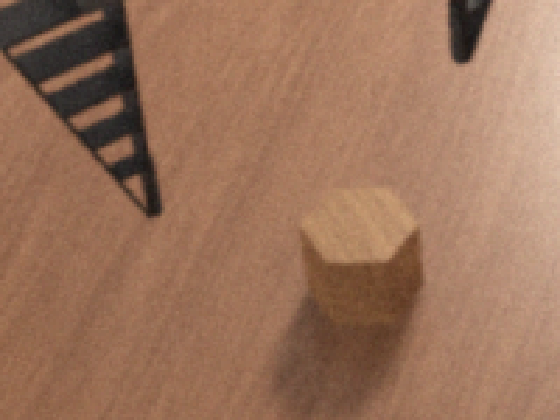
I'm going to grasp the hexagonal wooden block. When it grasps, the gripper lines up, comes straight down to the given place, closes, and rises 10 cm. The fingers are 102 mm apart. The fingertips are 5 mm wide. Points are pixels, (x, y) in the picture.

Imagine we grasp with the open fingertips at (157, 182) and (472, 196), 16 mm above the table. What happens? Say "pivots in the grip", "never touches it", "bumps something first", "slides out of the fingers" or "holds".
never touches it
